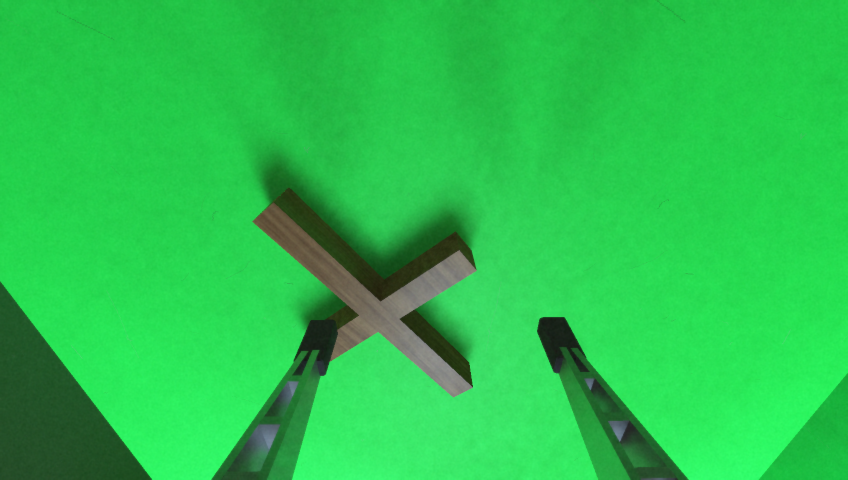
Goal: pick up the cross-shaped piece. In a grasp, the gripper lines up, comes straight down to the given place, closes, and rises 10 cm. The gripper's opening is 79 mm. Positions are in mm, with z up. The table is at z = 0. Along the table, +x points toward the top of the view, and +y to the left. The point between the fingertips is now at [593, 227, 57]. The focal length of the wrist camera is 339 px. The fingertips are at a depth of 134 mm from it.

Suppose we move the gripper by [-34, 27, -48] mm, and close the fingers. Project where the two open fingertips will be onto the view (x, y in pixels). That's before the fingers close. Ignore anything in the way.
[314, 312] and [454, 310]

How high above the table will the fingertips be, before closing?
9 mm

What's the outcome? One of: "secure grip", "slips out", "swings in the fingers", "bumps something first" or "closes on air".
secure grip

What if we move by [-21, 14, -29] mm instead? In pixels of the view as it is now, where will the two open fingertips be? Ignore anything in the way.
[328, 318] and [486, 316]

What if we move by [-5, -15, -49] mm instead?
[388, 268] and [538, 266]
